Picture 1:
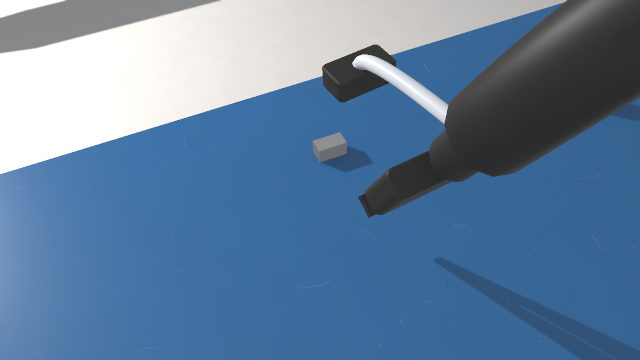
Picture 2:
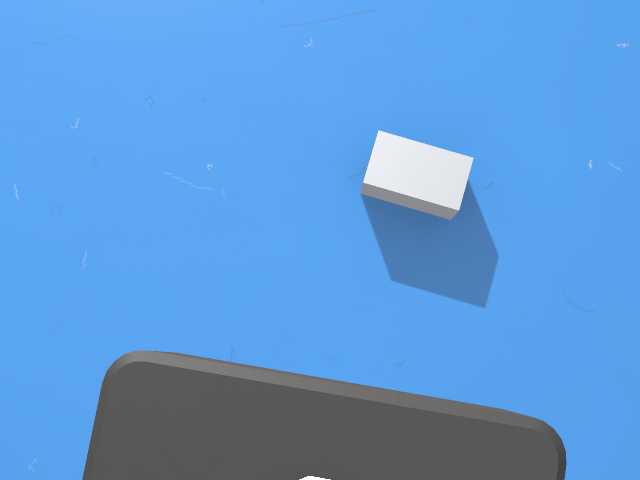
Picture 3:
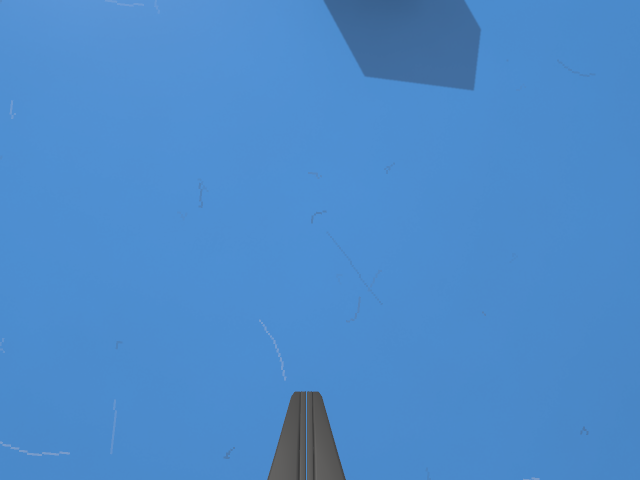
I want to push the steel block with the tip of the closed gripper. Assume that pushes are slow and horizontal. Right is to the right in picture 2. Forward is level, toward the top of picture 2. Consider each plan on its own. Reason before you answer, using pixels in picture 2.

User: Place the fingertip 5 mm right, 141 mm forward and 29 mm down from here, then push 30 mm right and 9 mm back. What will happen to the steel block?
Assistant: Center of mass: (415, 176)
Path: (311, 161) to (388, 184)
Looking along the push, its line passes 5 mm right of the center of mass.
Pushing on the right turns it counterclockwise.
Answer: It slides, and turns counterclockwise by about 25° (seen from above).

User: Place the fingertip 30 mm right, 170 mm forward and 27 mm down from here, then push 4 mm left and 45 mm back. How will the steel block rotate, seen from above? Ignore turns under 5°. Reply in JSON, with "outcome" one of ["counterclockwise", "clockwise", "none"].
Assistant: Center of mass: (415, 176)
Path: (373, 88) to (364, 199)
Looking along the push, its line passes 19 mm right of the center of mass.
Pushing on the right turns it counterclockwise.
Answer: {"outcome": "counterclockwise"}
